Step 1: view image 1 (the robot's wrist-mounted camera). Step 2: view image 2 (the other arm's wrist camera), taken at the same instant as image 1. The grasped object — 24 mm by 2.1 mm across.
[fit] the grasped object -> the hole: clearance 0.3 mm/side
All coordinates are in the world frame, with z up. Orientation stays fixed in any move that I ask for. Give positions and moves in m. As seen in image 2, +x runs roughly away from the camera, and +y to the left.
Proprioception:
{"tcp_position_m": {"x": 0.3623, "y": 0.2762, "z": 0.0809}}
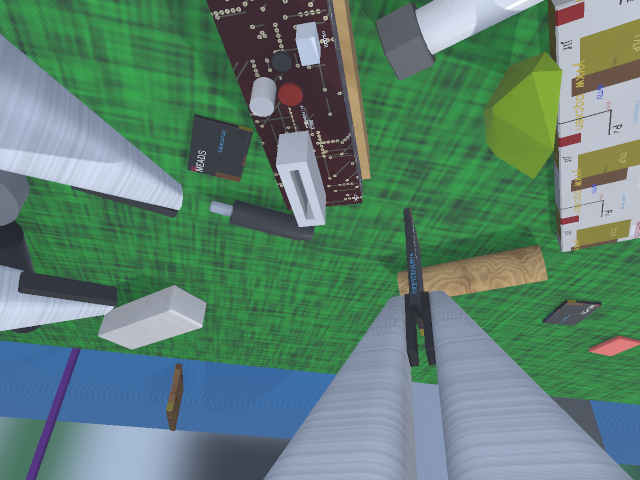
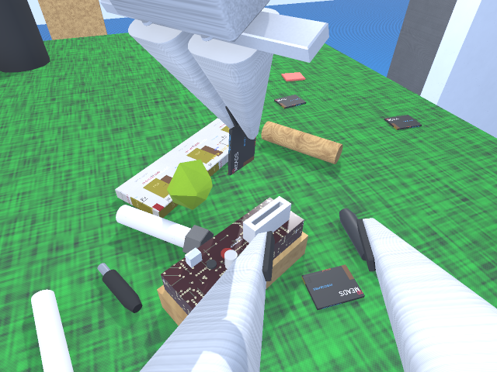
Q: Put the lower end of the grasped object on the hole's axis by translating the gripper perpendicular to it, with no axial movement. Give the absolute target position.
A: {"x": 0.3279, "y": 0.2642, "z": 0.0809}
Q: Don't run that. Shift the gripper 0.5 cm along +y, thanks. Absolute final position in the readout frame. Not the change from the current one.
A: {"x": 0.3623, "y": 0.2812, "z": 0.0809}
